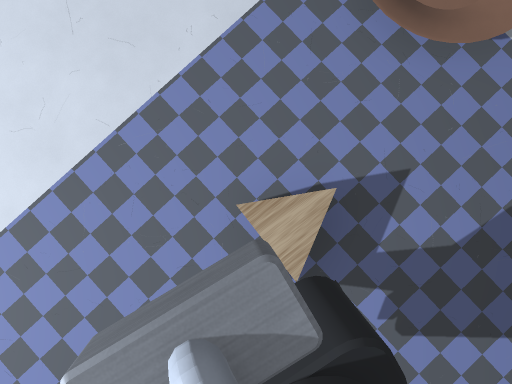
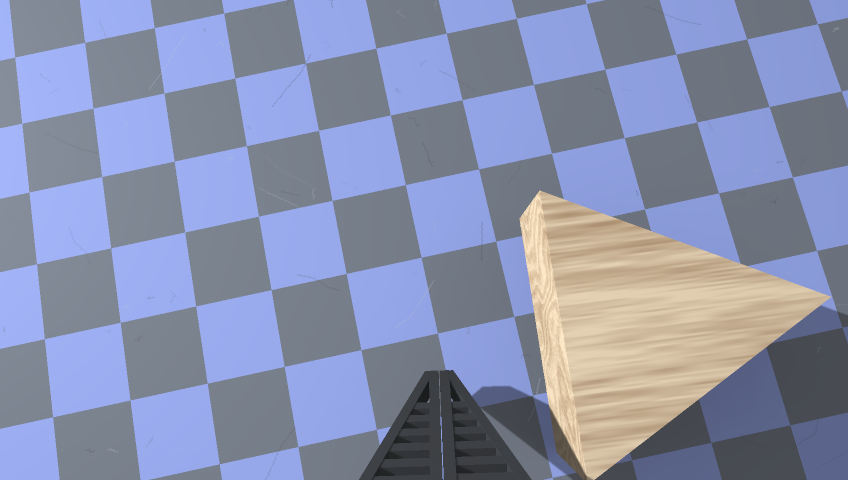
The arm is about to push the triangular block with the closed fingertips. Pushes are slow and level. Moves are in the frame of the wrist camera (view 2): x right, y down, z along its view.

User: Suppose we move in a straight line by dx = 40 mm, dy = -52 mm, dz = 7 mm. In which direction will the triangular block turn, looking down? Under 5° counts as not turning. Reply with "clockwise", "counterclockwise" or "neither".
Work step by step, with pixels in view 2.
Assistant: The push goes from [439, 378] to [584, 182].
In view 2, it goes mostly up.
The center of mass is at [627, 321]. Projected to the push's height, it's at [616, 322].
The push's line passes left of the center of mass.
Pushing up, left of the center of mass, turns it clockwise.
Answer: clockwise

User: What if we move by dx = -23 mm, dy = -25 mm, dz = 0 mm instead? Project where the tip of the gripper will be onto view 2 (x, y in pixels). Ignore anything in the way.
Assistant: [353, 284]
